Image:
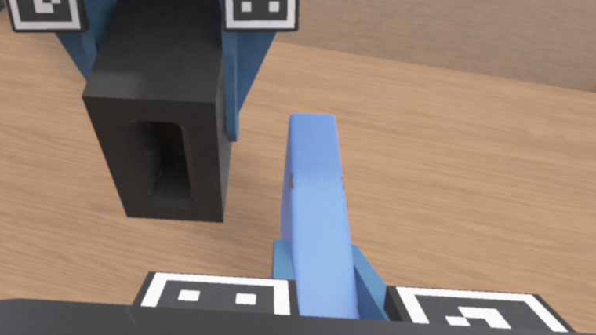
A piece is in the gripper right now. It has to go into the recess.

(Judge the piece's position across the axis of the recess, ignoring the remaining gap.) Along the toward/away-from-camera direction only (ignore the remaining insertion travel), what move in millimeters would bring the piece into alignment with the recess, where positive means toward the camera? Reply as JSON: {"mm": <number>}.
{"mm": -19}
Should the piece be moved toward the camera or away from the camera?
away from the camera
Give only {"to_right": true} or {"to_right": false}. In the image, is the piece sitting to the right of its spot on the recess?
{"to_right": true}
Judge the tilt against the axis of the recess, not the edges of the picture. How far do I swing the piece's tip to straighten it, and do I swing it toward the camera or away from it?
8°, toward the camera
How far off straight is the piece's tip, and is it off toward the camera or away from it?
8°, away from the camera
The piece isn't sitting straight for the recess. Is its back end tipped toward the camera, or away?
Toward
